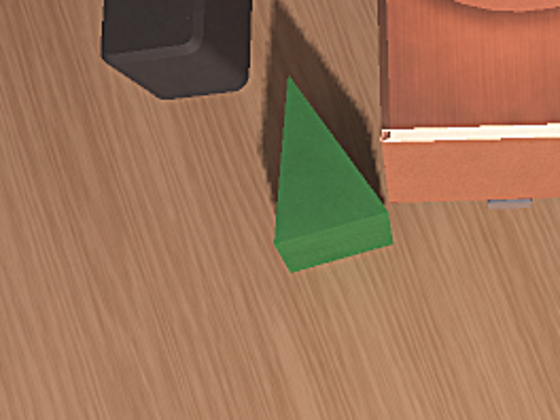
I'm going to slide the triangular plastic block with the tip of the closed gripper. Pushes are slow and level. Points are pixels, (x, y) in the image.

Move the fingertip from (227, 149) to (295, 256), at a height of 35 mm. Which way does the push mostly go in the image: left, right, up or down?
down

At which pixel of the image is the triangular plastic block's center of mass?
(323, 194)

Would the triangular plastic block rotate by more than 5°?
Yes
